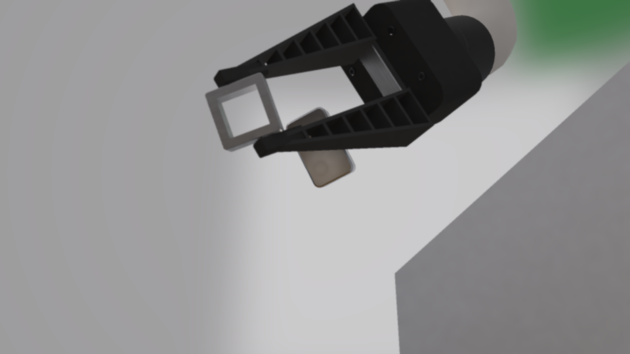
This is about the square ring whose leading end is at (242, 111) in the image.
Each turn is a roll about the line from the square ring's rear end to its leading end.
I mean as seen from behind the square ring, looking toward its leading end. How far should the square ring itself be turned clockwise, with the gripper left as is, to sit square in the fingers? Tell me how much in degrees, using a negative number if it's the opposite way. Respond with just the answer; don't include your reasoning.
11
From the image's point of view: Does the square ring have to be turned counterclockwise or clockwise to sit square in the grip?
counterclockwise
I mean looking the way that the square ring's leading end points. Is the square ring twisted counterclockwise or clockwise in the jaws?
counterclockwise
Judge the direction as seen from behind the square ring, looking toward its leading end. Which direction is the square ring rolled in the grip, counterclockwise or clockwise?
counterclockwise
